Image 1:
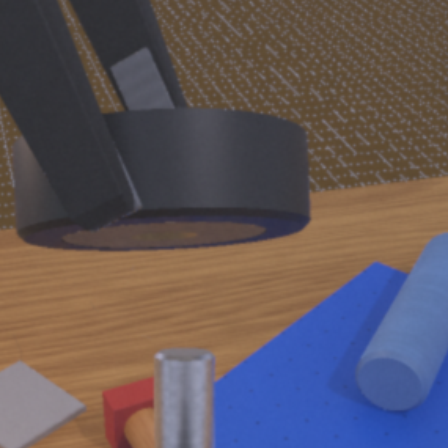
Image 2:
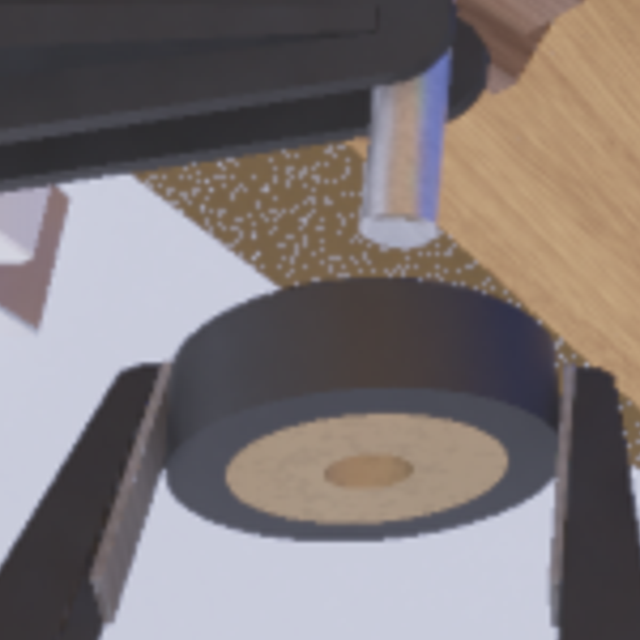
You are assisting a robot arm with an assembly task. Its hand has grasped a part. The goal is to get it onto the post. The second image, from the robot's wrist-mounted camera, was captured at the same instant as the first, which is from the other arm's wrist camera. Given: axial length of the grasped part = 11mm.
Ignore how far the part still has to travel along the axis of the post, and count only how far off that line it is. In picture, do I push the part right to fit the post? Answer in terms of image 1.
Yes
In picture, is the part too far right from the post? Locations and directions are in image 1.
No
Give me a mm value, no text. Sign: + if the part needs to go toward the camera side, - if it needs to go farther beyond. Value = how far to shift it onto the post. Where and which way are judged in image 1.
-0.8
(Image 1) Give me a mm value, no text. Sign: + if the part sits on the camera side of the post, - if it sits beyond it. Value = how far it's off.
0.8
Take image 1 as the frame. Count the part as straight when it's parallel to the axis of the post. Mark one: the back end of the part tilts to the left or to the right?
left
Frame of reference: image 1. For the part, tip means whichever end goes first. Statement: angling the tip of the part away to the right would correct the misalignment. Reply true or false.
false
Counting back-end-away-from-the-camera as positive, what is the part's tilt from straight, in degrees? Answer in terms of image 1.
8 degrees
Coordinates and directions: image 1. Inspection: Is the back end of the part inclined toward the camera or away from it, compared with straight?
The back end is inclined 8° away from the camera.
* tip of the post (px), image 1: (184, 351)
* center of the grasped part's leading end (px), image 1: (164, 236)
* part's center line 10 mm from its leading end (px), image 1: (160, 157)
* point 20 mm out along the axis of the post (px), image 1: (185, 196)
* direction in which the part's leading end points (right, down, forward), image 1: [0.05, 1.00, 0.02]
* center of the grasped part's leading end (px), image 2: (367, 363)
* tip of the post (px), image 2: (398, 233)
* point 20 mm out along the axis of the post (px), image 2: (380, 420)
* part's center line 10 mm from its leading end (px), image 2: (369, 459)
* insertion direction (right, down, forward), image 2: [0.00, -0.87, 0.49]
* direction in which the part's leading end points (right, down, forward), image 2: [-0.12, -0.83, 0.55]
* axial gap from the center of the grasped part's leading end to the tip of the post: 15.0 mm
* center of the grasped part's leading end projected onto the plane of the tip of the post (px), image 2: (381, 224)
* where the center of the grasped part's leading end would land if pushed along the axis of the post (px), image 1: (164, 352)
